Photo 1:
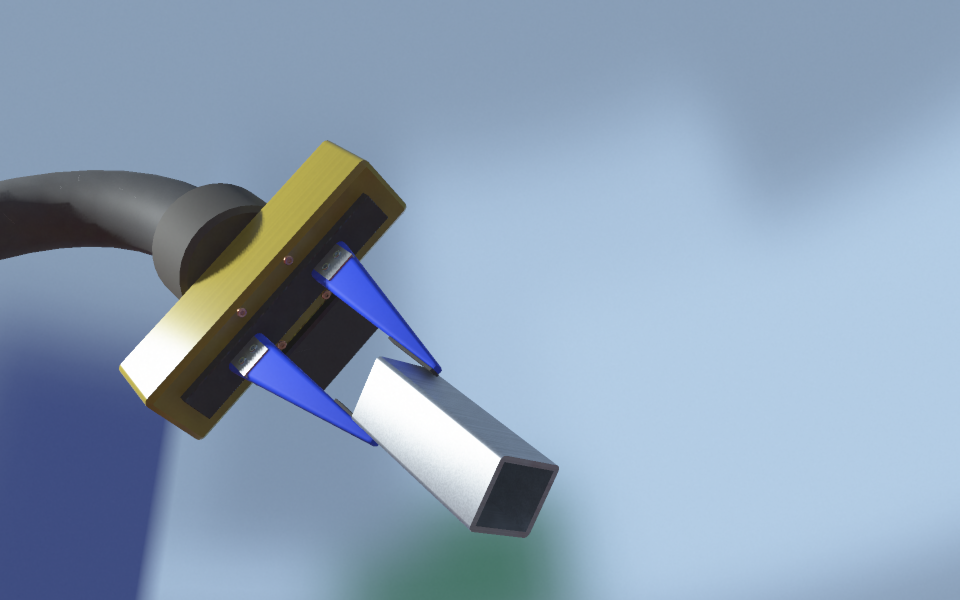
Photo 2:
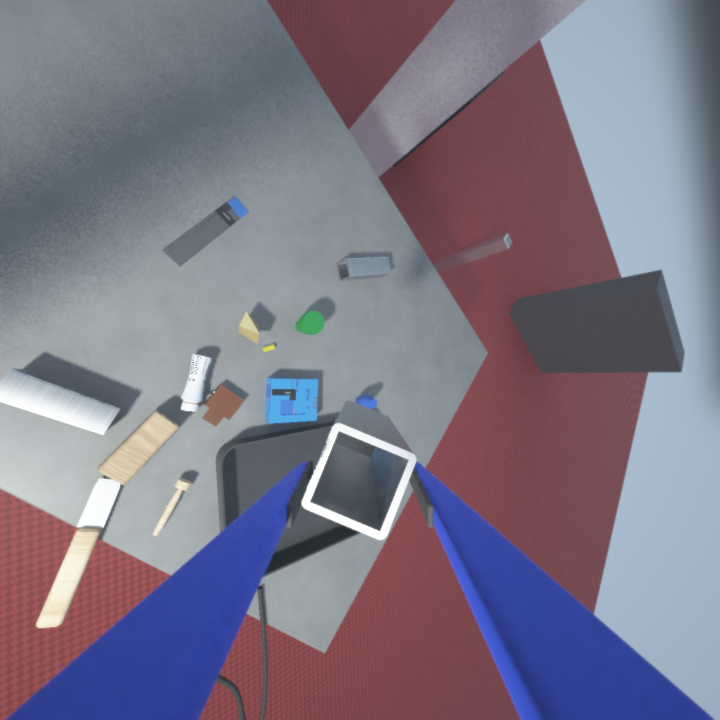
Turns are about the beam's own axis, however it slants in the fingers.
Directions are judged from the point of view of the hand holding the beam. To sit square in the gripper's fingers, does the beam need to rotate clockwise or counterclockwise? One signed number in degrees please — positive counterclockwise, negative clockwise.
+22

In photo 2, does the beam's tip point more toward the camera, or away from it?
away
